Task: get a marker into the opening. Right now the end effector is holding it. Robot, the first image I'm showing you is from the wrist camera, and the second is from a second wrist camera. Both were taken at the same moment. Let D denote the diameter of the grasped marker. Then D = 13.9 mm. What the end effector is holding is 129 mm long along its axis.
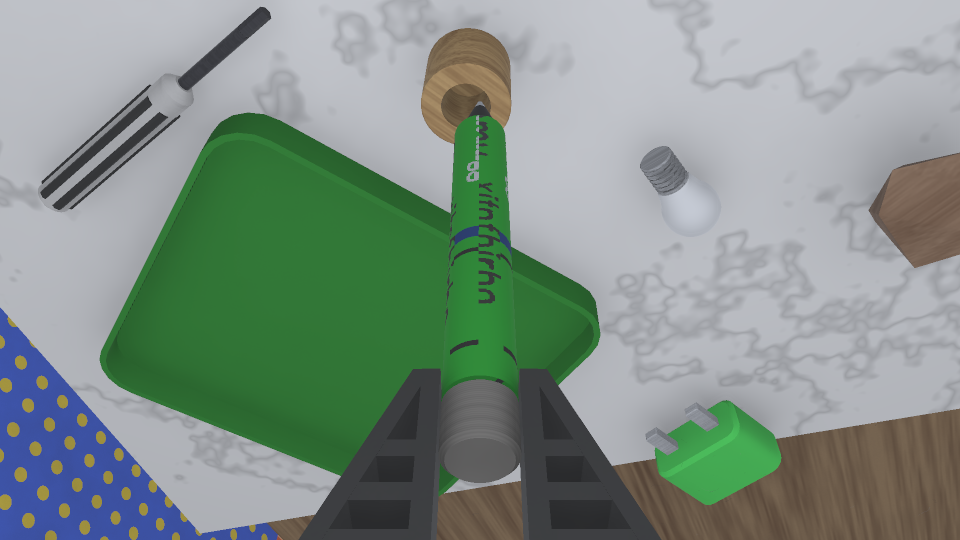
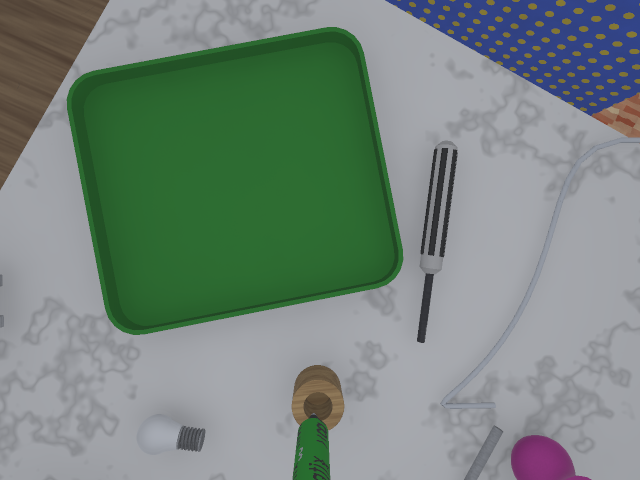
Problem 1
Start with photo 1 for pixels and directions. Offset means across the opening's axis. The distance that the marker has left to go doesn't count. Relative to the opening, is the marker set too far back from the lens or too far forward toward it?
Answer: Too far forward toward the lens, 1.4 mm.

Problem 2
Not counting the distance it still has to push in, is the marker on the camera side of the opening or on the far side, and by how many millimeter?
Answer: On the camera side, 1.4 mm.

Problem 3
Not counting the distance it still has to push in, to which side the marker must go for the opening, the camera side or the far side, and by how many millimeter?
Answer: To the far side, 1.4 mm.

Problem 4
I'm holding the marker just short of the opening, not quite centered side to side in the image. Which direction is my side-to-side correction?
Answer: Leftward.

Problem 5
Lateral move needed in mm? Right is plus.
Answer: -4.1 mm

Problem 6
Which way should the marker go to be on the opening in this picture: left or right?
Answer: left
